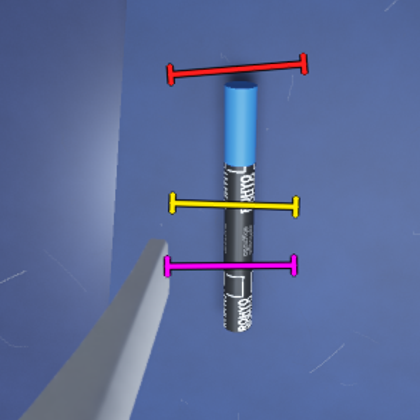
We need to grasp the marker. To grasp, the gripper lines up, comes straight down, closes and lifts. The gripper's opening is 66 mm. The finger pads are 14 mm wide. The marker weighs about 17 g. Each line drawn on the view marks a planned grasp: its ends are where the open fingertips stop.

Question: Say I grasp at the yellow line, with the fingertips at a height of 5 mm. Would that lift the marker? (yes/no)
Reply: yes
